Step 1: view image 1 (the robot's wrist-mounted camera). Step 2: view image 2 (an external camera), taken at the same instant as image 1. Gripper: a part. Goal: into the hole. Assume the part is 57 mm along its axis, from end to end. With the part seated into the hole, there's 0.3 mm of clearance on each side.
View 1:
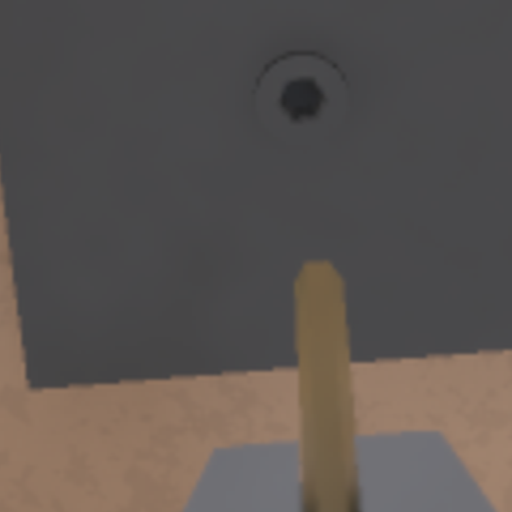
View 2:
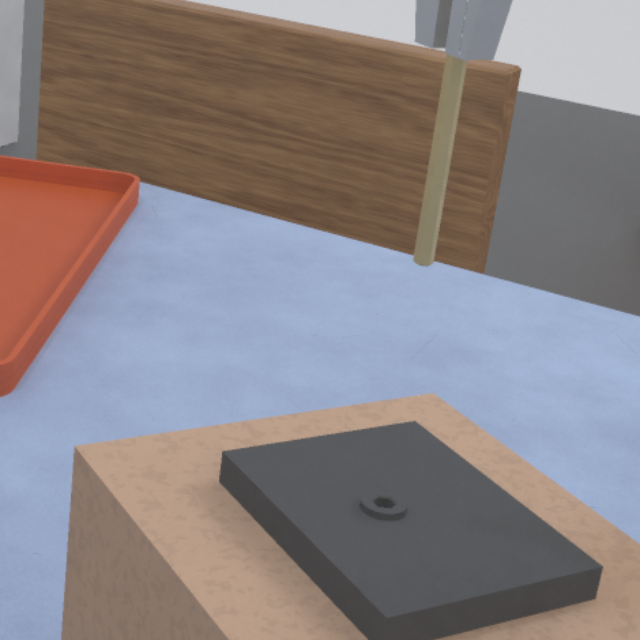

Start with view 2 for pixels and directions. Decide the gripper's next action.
It's lined up and straight, so guide it straight in.
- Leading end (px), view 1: (318, 280)
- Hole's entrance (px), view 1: (301, 100)
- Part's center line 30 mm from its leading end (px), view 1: (331, 472)
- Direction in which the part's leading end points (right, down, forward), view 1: [0.06, -0.28, 0.96]
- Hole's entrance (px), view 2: (384, 501)
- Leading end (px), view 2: (423, 263)
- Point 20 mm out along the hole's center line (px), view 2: (402, 393)
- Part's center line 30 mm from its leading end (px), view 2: (454, 72)
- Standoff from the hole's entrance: 42.3 mm
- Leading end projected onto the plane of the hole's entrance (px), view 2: (383, 500)
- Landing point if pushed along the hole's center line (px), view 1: (304, 100)
